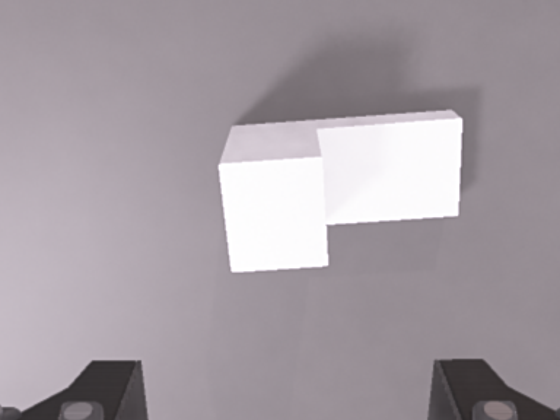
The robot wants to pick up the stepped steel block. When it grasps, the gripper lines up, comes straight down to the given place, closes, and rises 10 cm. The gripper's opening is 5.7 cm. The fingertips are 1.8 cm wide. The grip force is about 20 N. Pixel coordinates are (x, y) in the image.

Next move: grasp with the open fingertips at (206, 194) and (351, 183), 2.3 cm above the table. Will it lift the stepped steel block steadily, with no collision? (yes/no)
yes
